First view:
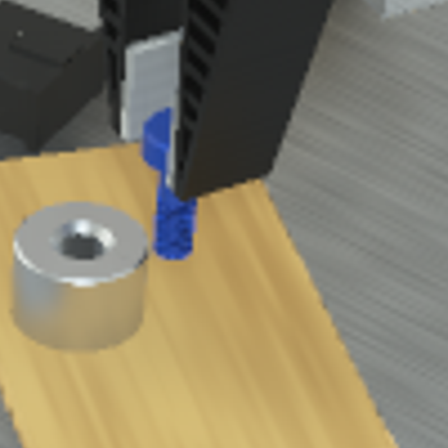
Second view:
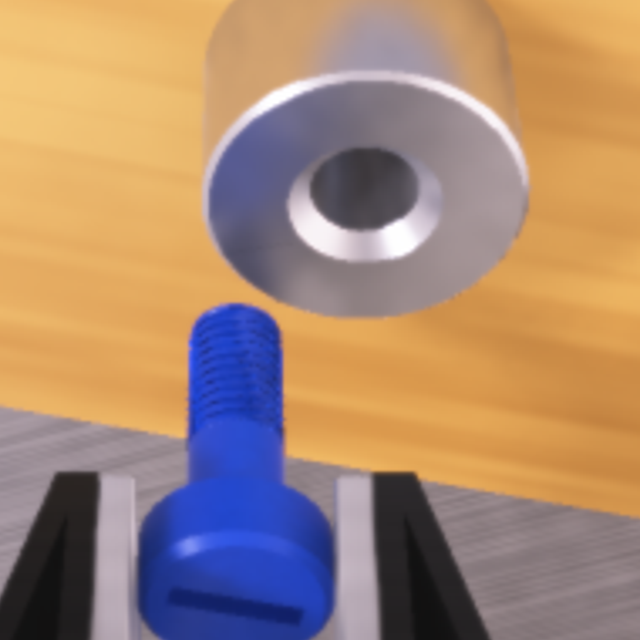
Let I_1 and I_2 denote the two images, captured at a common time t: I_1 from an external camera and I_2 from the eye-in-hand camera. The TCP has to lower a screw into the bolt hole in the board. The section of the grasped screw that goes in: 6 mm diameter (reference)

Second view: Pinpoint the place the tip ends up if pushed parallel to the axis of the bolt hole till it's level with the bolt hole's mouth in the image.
(235, 332)

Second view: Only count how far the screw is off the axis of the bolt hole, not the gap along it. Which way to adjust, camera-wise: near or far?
Near.

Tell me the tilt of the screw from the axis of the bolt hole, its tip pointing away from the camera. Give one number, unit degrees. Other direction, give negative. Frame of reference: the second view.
0

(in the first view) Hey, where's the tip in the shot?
(172, 249)

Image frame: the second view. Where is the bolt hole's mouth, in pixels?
(365, 204)

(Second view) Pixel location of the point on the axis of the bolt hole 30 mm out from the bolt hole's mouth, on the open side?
(391, 590)

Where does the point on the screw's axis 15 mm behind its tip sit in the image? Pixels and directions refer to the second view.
(235, 513)

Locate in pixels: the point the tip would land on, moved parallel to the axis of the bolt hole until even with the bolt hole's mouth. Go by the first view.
(172, 249)

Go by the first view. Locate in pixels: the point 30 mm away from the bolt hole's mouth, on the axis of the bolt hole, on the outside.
(93, 72)

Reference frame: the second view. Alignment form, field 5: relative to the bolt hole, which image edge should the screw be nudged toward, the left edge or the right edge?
Right edge

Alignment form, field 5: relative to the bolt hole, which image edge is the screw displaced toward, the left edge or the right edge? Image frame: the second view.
Left edge

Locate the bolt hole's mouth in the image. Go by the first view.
(81, 240)

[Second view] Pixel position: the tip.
(235, 334)
